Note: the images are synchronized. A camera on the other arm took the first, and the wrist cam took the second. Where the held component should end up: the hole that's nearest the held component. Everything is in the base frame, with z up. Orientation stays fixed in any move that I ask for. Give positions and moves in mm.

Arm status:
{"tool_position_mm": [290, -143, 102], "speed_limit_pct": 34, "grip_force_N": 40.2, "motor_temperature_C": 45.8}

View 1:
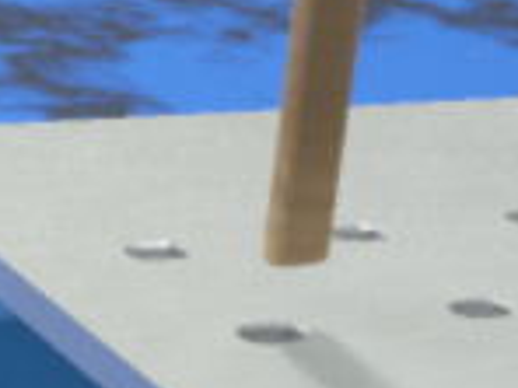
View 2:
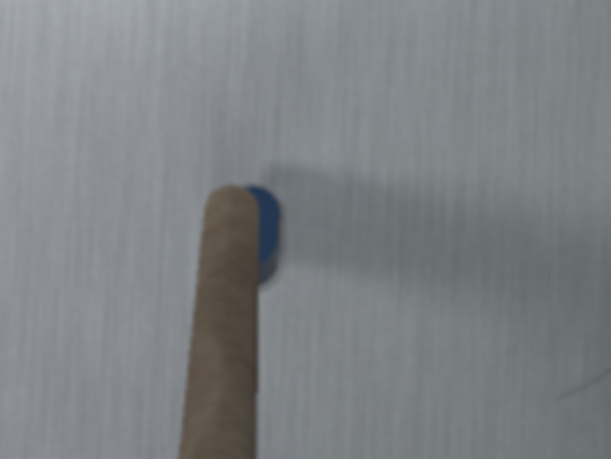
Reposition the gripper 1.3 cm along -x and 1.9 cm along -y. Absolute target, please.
[277, -162, 102]
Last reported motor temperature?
45.8 C
